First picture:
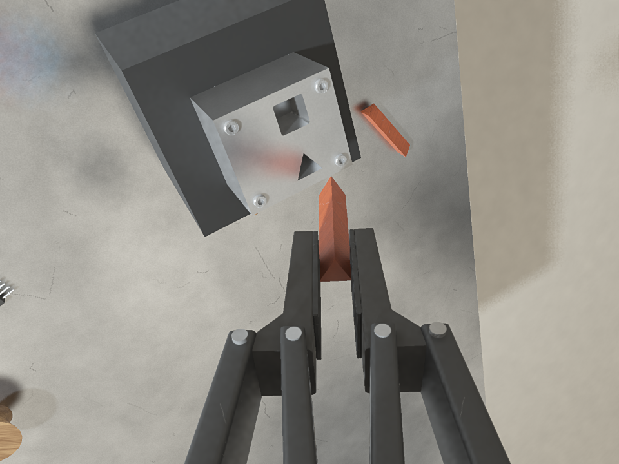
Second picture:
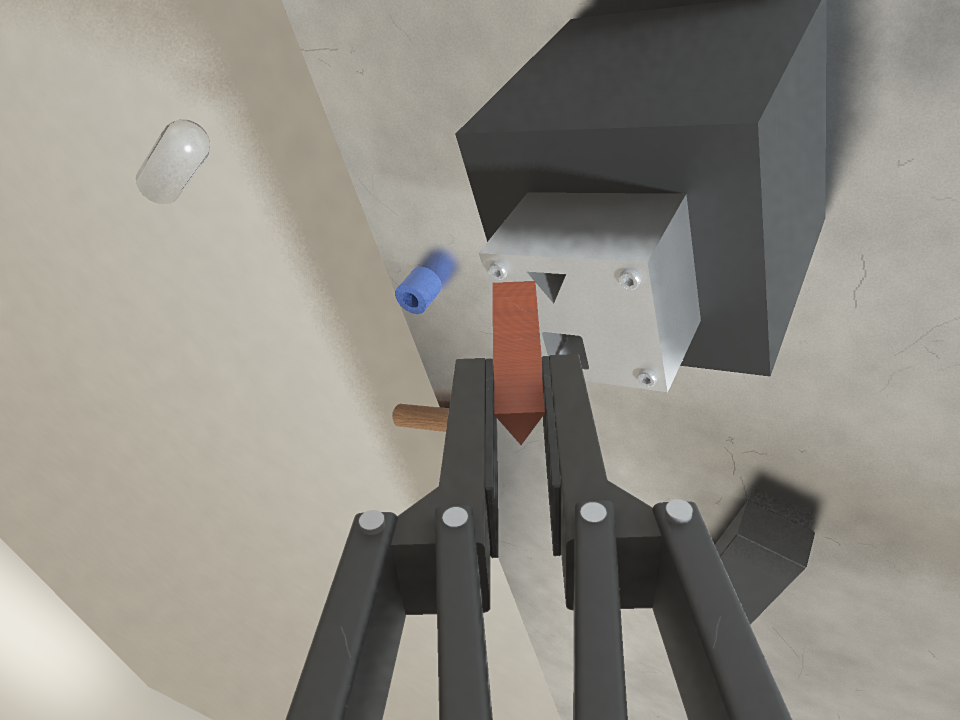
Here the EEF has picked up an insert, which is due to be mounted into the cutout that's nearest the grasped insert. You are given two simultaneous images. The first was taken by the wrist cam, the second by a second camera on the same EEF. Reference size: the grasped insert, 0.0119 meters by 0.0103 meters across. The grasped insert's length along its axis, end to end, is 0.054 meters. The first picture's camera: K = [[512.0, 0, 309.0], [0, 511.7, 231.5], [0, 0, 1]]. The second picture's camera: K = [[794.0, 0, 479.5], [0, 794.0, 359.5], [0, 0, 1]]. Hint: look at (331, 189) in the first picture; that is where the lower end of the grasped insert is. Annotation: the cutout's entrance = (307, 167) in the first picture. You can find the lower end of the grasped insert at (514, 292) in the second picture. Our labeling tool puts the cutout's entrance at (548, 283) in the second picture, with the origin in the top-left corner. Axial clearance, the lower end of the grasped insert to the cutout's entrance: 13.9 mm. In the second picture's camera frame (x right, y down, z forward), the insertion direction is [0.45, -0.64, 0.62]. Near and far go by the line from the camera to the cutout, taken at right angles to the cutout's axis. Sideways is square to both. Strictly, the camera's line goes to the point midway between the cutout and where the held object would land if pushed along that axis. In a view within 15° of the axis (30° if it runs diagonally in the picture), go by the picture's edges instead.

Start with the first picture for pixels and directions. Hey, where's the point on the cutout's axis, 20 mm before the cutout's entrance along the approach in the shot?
(328, 184)
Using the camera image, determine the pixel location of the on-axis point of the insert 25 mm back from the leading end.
(333, 224)
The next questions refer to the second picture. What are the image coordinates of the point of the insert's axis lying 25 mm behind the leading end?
(516, 346)
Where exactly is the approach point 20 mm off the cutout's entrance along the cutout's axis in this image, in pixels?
(519, 325)
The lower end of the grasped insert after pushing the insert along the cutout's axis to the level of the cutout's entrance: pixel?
(534, 263)
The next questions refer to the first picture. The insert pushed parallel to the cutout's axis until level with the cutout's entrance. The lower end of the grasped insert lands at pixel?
(317, 177)
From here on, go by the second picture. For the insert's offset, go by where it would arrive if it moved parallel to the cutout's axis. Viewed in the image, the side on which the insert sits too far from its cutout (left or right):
Left
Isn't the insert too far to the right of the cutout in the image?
No
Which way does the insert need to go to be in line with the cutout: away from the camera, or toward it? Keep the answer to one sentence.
It needs to go away from the camera.
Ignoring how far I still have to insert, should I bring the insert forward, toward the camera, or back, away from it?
I should bring it back.
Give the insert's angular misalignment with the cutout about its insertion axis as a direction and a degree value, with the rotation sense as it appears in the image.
clockwise 11 deg
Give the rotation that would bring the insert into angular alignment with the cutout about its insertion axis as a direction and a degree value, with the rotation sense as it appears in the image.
anticlockwise 11 deg
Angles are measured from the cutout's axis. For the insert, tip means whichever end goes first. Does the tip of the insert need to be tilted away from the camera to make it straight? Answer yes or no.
no
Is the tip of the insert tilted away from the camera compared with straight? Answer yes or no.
yes
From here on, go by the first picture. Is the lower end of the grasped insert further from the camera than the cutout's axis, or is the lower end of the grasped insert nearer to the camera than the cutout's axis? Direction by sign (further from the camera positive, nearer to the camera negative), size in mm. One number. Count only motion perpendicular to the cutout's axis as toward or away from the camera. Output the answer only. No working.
7.4
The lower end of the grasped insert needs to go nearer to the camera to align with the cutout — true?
Yes
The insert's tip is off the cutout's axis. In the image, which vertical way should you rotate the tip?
Down
